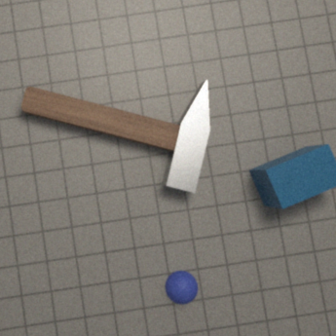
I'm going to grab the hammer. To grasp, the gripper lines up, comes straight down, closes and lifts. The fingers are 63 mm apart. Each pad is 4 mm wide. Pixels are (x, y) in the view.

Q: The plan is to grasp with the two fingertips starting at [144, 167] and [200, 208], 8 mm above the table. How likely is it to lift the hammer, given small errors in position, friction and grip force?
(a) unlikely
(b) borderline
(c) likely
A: b
